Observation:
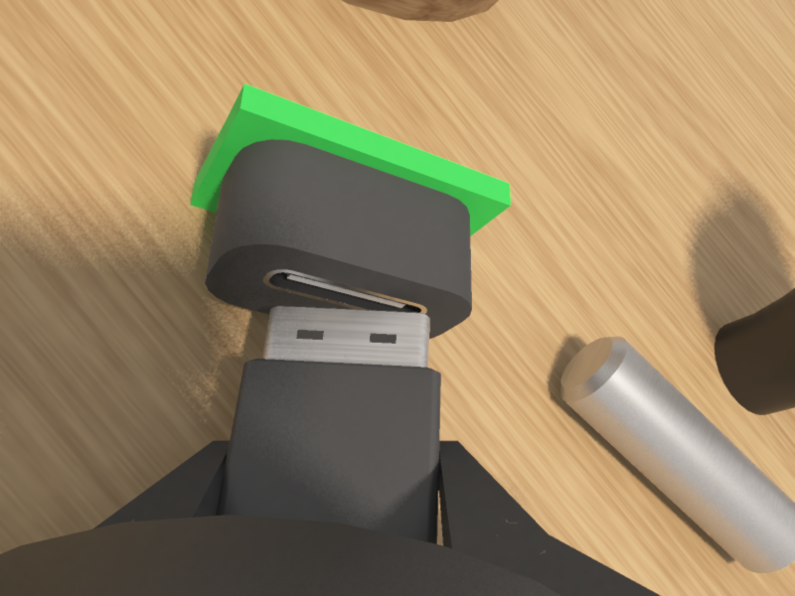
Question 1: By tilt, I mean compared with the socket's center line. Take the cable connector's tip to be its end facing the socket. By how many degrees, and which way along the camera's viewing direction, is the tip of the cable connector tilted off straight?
5.3° away from the camera

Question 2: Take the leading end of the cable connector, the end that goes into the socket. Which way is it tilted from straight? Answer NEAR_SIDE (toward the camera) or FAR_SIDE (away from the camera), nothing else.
FAR_SIDE

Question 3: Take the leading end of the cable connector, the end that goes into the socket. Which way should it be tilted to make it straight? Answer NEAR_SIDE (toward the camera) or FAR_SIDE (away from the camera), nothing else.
NEAR_SIDE

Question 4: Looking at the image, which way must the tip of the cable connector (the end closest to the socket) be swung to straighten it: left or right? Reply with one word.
left

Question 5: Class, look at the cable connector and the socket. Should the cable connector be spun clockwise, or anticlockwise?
clockwise

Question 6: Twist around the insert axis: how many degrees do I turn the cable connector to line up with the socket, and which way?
29.1°, clockwise

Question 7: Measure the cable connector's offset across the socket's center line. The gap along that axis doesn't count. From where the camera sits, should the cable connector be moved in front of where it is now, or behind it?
in front

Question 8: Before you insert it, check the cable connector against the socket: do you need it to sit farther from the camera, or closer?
Closer

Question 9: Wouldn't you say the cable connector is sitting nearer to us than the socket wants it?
No
